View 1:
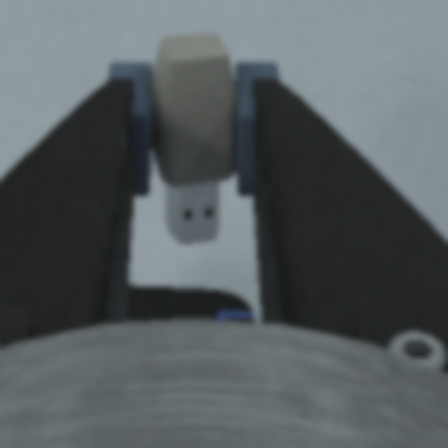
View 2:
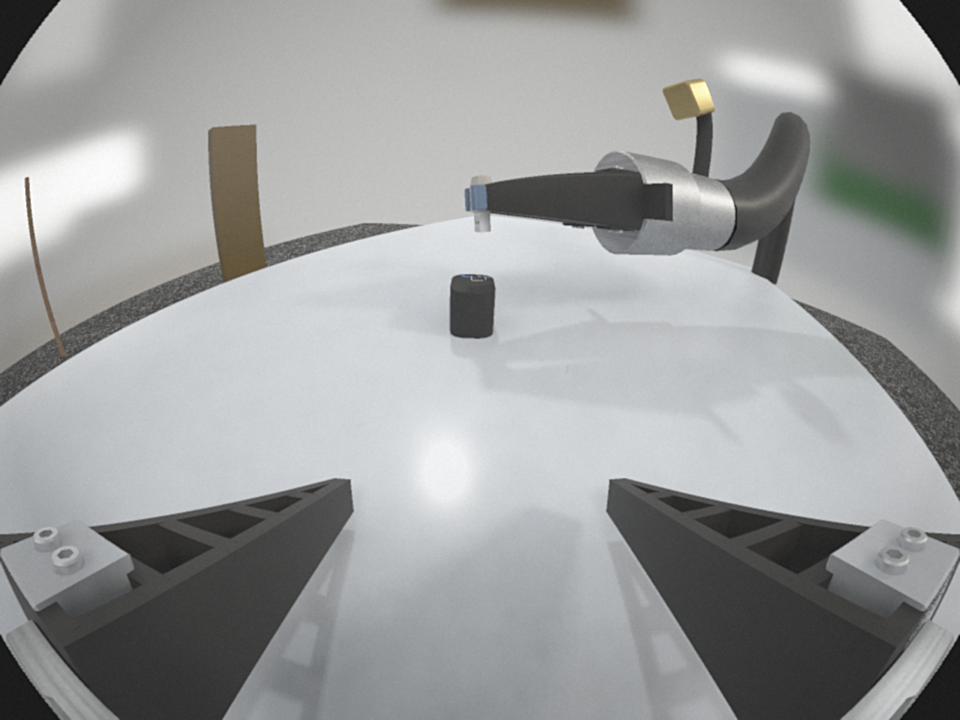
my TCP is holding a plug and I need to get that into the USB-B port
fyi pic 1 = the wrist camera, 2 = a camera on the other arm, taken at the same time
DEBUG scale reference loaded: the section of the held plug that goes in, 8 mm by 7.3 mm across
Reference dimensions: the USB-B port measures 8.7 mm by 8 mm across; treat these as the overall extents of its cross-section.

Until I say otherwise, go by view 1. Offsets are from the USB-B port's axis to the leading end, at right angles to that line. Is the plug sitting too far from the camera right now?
No
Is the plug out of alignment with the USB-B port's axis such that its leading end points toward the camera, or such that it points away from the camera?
Toward
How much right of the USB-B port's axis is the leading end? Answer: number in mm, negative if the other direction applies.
2.7
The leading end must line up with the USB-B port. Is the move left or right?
Left
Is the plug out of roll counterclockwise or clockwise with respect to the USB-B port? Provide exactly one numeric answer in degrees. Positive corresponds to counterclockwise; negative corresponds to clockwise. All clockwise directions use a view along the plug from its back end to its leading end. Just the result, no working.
24
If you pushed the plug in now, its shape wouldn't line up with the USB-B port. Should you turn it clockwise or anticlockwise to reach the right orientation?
Turn it clockwise.
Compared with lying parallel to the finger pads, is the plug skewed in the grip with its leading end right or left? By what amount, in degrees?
0°
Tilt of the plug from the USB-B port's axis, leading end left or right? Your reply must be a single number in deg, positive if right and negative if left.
-7
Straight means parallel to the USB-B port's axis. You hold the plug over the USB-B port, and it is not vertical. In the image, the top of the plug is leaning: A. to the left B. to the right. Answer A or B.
B
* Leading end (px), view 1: [193, 230]
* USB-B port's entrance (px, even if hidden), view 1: [195, 349]
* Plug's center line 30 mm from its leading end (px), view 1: [193, 64]
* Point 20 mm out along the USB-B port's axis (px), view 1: [181, 259]
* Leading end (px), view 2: [483, 231]
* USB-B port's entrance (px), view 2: [478, 278]
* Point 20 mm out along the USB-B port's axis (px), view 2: [479, 245]
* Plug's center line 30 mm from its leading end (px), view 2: [480, 181]
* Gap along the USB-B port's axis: 27.7 mm
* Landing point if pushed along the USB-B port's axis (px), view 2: [481, 276]
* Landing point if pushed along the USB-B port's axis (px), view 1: [212, 358]
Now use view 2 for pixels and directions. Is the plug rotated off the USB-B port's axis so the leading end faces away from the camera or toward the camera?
Toward
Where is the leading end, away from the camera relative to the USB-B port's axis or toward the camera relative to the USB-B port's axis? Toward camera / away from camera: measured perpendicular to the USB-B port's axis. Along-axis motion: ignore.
Away
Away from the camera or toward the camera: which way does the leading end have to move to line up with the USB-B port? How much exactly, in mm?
Toward, 3.4 mm
